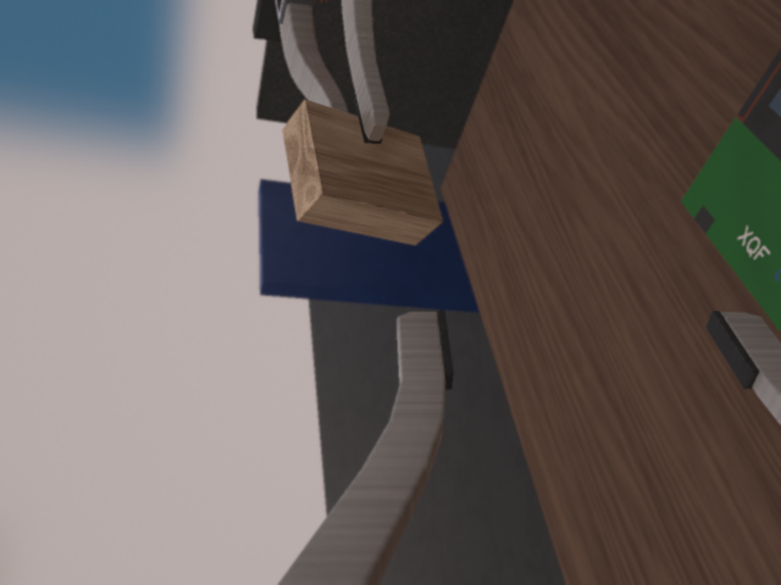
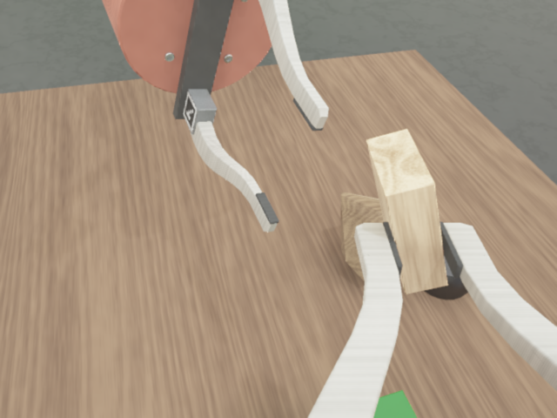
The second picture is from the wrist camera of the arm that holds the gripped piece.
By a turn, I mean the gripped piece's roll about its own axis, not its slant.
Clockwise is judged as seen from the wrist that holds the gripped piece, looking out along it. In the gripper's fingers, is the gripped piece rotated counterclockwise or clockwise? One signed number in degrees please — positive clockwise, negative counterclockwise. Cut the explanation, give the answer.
-17.8
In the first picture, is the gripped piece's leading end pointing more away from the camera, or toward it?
toward
